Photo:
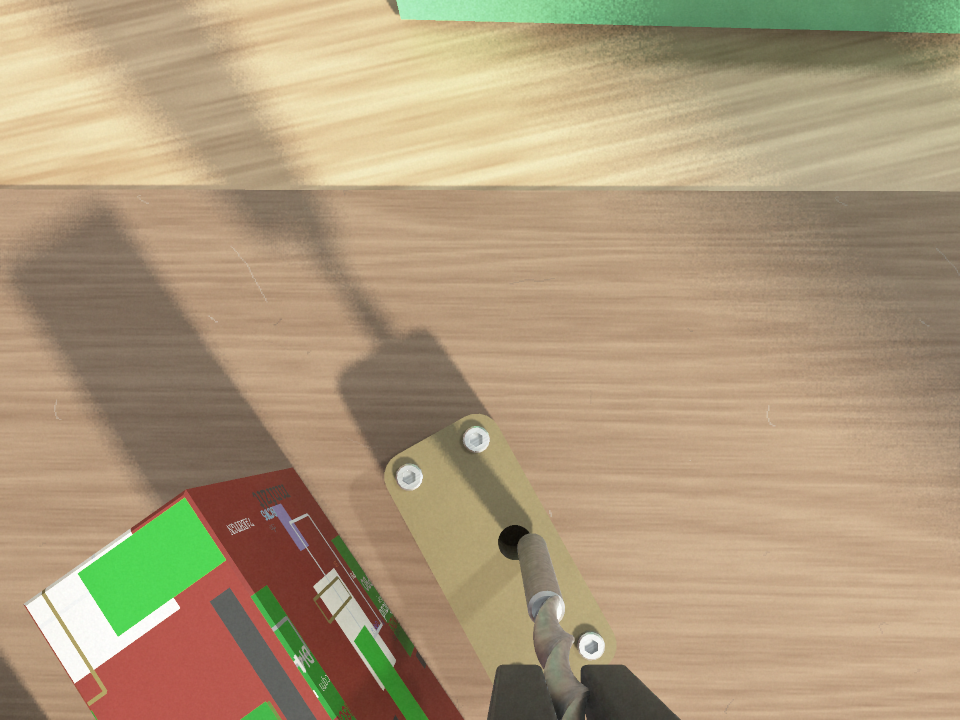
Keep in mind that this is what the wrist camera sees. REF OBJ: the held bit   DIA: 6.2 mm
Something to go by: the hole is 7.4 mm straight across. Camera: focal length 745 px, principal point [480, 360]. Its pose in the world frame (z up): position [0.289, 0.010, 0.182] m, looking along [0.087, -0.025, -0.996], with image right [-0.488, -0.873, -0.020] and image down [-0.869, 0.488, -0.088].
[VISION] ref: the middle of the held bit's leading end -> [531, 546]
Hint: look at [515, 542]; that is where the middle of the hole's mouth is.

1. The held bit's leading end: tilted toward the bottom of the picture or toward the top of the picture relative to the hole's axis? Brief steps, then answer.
Leading end at [531, 546]
50 mm back along its center line: [557, 657]
If it were straight, that would be at [548, 603]
The difference has a component of 55.0 px toward the bottom of the picture
At about 7.21 px/mm, that's 55.0 / 7.21 = 7.6 mm
Its back end leans asin(7.6 / 50) = 9° that way, so its leading end points toward the top of the picture
So: up
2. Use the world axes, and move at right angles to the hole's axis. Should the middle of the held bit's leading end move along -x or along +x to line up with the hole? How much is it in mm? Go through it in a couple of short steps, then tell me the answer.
Move right ≈ -3.4 mm, along [-0.49, -0.87, 0.00]
Move toward the bottom of the picture ≈ -0.4 mm, along [-0.87, 0.49, 0.00]
x: -3.4 × -0.49 + -0.4 × -0.87 = 2.0 mm
So: +x, 2.0 mm
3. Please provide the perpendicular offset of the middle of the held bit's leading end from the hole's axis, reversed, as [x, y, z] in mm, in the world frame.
[2.0, 2.8, 0.0]
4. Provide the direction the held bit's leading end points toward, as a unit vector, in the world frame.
[0.15, -0.05, -0.99]
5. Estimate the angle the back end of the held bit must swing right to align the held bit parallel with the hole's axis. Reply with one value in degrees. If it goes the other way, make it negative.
-1
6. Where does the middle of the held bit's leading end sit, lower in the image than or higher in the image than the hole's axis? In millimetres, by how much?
lower, 0.4 mm
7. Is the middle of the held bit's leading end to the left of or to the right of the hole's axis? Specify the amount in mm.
right, 3.4 mm
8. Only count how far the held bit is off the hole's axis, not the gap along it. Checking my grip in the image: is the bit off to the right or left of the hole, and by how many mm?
Right, 3.4 mm
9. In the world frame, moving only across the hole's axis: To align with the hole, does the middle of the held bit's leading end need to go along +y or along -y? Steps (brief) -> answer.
Move right ≈ -3.4 mm, along [-0.49, -0.87, 0.00]
Move toward the bottom of the picture ≈ -0.4 mm, along [-0.87, 0.49, 0.00]
y: -3.4 × -0.87 + -0.4 × 0.49 = 2.8 mm
So: +y
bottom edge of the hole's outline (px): [515, 560]
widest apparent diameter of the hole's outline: 35 px
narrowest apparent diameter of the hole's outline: 34 px
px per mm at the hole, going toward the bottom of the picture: 4.8
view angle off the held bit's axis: 18°
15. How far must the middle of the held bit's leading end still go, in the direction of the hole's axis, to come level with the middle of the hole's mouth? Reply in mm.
Hard to tell from nearly end-on: probably 0 to 15 mm. A look from the side would help.
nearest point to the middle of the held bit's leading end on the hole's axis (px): [515, 544]
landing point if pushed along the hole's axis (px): [531, 544]
